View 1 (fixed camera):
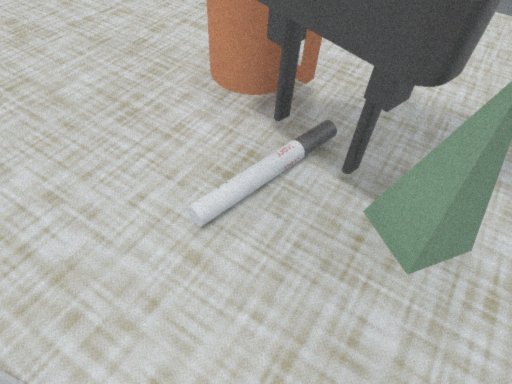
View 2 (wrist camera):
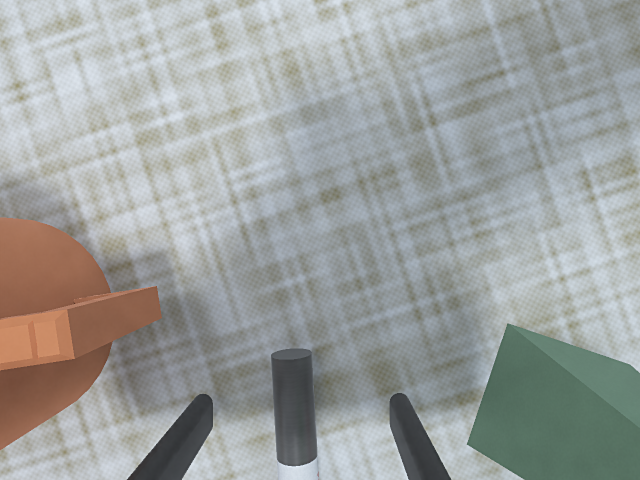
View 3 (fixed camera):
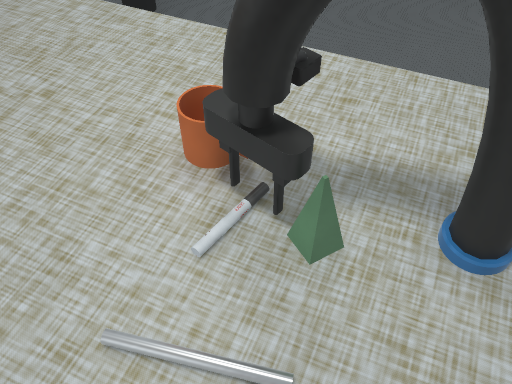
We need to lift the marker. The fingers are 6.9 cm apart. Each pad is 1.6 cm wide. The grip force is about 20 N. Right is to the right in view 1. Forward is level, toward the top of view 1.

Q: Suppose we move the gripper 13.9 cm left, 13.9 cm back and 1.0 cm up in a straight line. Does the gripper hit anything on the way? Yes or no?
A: No
